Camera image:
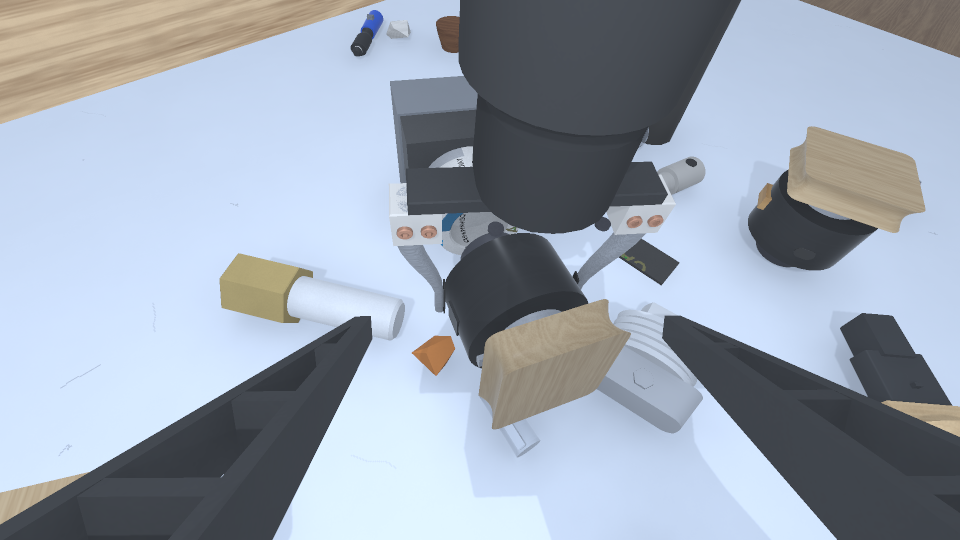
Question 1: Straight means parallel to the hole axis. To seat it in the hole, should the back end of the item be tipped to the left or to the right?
left
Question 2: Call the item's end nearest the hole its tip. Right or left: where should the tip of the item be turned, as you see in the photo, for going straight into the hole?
right
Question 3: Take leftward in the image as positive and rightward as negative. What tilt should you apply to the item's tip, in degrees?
-8°
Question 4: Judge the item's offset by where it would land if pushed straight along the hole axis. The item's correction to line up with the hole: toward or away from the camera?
Away
